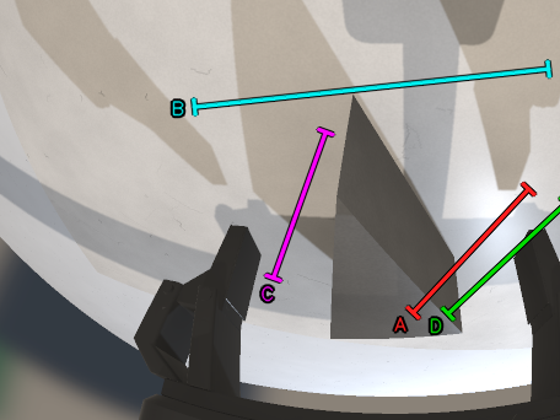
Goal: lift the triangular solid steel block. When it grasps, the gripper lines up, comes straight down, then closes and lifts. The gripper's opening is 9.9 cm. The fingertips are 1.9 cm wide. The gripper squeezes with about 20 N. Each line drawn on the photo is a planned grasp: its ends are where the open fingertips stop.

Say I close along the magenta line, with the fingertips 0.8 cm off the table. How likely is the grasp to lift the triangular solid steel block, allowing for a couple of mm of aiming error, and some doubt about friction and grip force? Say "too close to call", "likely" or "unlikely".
unlikely
